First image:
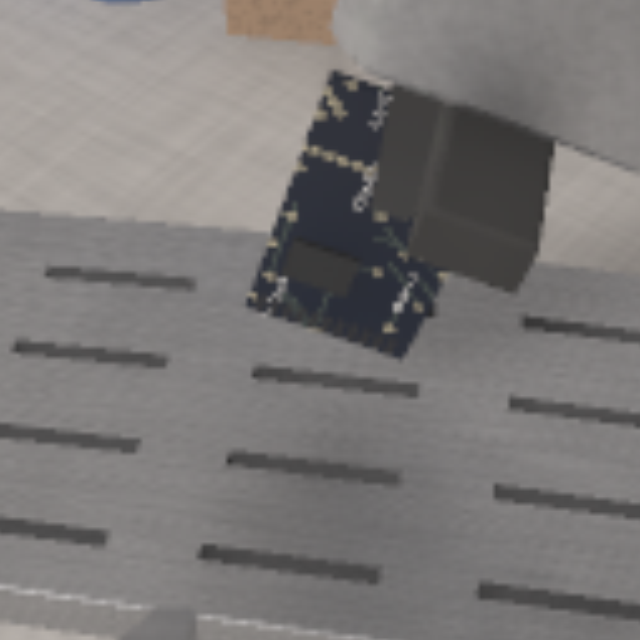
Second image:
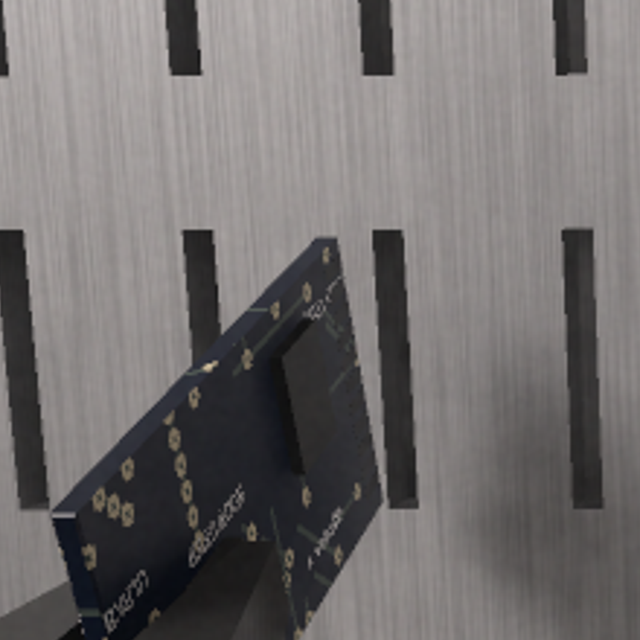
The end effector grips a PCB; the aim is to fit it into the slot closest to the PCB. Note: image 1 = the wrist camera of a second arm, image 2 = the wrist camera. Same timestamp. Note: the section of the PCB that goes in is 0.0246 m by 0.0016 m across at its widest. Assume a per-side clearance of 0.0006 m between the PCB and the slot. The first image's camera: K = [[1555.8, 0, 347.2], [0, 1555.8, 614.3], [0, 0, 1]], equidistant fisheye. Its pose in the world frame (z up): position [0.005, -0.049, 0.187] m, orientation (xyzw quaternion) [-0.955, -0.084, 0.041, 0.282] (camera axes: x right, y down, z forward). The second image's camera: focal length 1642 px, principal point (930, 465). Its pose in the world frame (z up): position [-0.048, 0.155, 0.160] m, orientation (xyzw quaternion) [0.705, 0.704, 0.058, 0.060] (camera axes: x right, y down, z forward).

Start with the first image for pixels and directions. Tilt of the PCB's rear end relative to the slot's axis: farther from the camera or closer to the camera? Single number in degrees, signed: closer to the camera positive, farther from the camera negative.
+4.3
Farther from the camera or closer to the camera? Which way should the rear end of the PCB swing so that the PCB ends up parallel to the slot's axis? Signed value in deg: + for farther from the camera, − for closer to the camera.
+4.3
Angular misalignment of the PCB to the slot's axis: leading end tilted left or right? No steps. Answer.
Left
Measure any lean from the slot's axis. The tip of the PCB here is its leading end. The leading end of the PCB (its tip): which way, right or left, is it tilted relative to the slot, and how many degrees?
Left, 17.6°
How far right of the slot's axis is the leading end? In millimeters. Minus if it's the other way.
-1.1
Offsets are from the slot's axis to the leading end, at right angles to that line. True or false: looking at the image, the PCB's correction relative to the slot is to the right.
True
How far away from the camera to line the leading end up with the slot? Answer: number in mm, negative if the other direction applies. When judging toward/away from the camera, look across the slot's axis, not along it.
-0.2
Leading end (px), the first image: (325, 330)
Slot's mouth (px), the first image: (335, 381)
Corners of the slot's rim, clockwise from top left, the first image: (254, 365), (420, 384), (417, 398), (250, 378)
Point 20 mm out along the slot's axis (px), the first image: (330, 288)
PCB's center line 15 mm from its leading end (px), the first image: (353, 264)
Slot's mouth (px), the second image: (395, 371)
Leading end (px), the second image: (352, 373)
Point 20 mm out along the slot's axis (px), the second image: (314, 399)
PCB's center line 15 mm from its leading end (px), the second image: (291, 453)
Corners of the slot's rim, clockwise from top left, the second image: (371, 229), (403, 229), (418, 509), (388, 509)
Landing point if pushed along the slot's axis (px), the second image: (394, 359)
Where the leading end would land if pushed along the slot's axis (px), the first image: (328, 380)
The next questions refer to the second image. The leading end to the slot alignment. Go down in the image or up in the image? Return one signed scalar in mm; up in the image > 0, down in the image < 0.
-1.0
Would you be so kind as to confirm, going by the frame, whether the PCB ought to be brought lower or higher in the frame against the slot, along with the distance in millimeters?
Lower, 1.0 mm
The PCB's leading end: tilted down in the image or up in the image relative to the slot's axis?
Up
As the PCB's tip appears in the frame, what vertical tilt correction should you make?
Tip tilted down
